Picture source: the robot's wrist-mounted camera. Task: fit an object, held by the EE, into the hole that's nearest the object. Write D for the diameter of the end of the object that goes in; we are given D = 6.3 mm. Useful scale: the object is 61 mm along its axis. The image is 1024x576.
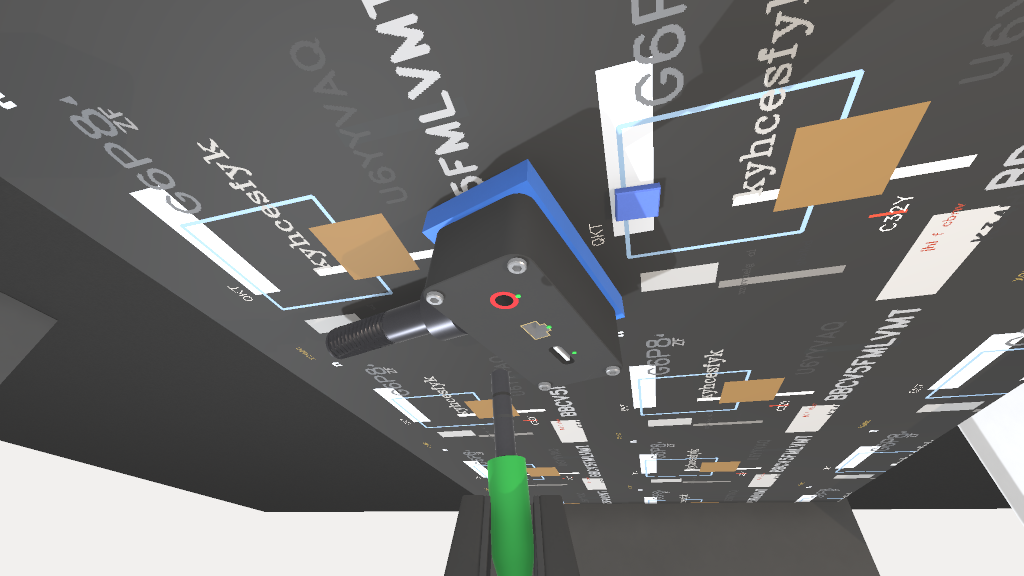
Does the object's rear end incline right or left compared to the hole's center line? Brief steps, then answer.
Leading end at [499, 371]
50 mm back along its center line: [512, 538]
If it were straight, that would be at [488, 538]
The difference has a component of 24.2 px right
At about 3.68 px/mm, that's 24.2 / 3.68 = 6.6 mm
Its rear end leans asin(6.6 / 50) = 8° that way, so its leading end points left
=> right

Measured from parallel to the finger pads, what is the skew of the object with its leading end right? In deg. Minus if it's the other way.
-5

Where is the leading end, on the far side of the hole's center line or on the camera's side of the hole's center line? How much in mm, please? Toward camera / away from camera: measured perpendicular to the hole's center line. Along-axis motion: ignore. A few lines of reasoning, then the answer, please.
Leading end at [499, 371], hole at [504, 300]
Gap along the axis ≈ 27.9 mm
Pushed straight in, it lands at [504, 306]
Its miss has a component of 6.0 px away from the camera
Scale that way ≈ 1.53 px/mm
Offset = 6.0 / 1.53 = 3.9 mm
=> 3.9 mm to the far side

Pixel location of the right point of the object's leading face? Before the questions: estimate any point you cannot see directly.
[505, 370]

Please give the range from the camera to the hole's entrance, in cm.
15.4 cm

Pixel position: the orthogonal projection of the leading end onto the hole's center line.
[499, 365]
